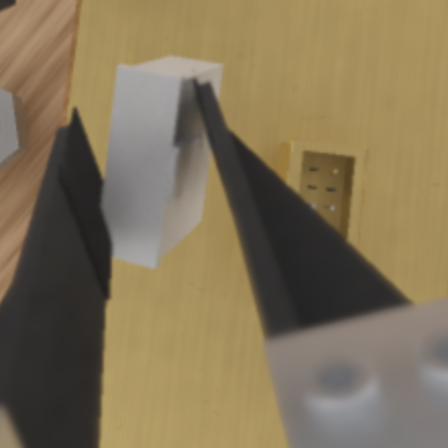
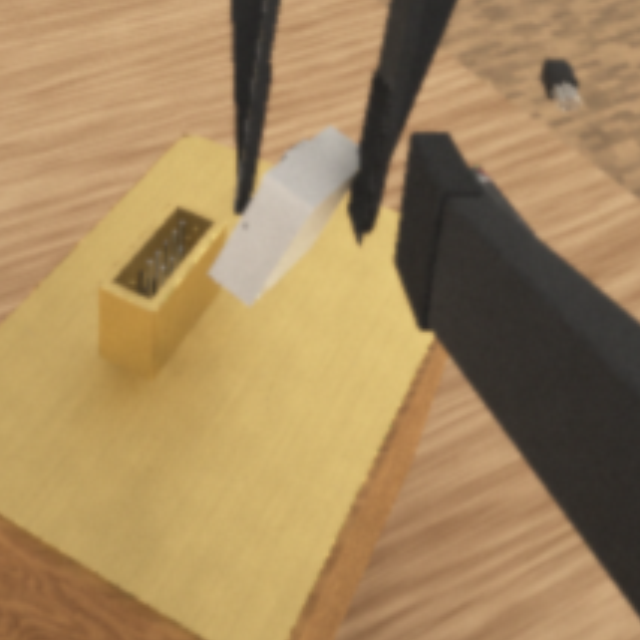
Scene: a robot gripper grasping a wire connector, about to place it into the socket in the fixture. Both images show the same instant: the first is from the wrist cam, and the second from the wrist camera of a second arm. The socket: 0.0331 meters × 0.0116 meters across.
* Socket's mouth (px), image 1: [322, 225]
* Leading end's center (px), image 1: [186, 138]
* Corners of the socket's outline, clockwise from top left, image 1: [303, 150], [355, 156], [341, 303], [288, 295]
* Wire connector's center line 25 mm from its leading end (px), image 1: [142, 164]
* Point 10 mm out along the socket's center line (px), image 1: [329, 228]
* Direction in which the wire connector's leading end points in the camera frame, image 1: [0.44, -0.13, 0.89]
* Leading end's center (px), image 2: [261, 261]
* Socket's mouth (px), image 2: [165, 250]
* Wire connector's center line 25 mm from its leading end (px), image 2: [315, 174]
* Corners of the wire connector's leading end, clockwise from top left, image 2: [207, 275], [272, 220], [310, 248], [249, 308]
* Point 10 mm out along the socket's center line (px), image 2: [166, 222]
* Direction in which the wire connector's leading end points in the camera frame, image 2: [-0.39, 0.77, 0.50]
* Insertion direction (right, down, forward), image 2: [-0.03, 0.79, 0.62]
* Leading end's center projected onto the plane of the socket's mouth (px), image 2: [250, 341]
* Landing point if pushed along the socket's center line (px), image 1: [186, 143]

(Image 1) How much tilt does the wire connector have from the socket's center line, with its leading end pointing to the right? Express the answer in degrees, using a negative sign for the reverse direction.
17

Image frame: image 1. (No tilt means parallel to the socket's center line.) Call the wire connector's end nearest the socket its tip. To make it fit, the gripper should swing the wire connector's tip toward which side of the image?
Left

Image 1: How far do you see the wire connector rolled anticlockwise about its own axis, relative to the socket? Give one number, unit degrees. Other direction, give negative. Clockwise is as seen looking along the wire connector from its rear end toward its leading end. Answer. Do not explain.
-4

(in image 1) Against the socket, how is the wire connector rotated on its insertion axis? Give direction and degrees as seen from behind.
Clockwise 4°

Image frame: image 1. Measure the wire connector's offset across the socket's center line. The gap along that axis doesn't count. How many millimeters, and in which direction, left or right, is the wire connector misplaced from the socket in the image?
30.1 mm, left

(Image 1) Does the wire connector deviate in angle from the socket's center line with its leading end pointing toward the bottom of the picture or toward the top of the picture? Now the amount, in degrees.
Up, 13 degrees

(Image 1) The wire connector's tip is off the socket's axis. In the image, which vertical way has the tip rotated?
Up

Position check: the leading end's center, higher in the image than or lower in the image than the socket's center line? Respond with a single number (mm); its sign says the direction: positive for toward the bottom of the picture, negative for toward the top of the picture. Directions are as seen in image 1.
-18.8

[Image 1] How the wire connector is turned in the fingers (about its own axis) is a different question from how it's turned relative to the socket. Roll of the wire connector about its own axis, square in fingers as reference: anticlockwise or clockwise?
Clockwise

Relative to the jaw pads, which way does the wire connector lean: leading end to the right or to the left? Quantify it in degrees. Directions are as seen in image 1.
Right, 17 degrees

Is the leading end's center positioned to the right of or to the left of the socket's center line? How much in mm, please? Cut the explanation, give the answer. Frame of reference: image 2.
Right, 22.8 mm

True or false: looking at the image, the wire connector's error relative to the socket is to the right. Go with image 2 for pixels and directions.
True
